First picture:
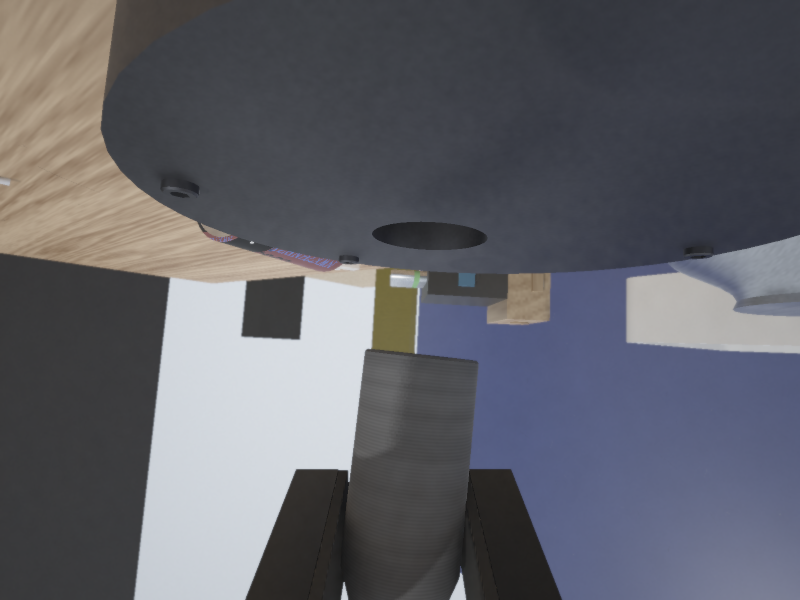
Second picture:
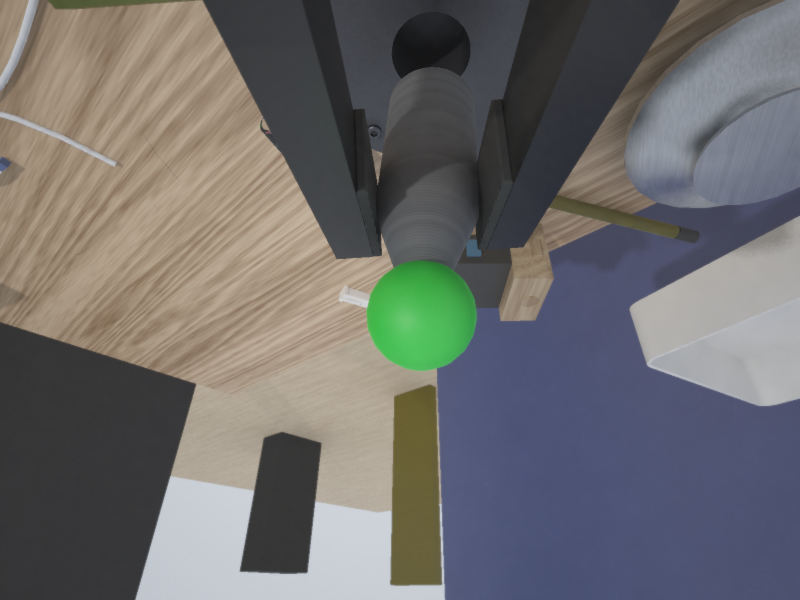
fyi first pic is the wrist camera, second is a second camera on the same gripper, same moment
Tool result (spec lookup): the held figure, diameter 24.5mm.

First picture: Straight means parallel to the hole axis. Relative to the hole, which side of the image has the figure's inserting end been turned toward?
Right

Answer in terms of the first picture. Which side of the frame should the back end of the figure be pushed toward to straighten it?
Right
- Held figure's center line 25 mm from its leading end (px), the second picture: (428, 165)
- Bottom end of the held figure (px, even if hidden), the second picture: (431, 107)
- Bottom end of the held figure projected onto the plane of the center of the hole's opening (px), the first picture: (427, 239)
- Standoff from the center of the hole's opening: 25.3 mm
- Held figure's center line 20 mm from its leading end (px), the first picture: (411, 450)
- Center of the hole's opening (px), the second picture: (431, 54)
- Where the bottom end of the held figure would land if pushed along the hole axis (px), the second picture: (429, 60)
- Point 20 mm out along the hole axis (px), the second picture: (432, 90)

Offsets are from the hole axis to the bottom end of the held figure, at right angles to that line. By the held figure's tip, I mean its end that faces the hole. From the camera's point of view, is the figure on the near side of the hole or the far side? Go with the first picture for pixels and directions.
The far side.

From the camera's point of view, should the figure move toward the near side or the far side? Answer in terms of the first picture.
Toward the near side.
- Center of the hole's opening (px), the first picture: (429, 237)

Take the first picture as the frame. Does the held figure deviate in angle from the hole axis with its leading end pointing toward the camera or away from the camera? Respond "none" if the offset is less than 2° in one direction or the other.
none
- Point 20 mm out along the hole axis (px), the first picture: (424, 329)
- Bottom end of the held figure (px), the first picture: (421, 354)

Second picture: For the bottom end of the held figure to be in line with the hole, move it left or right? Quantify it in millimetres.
0.5 mm right
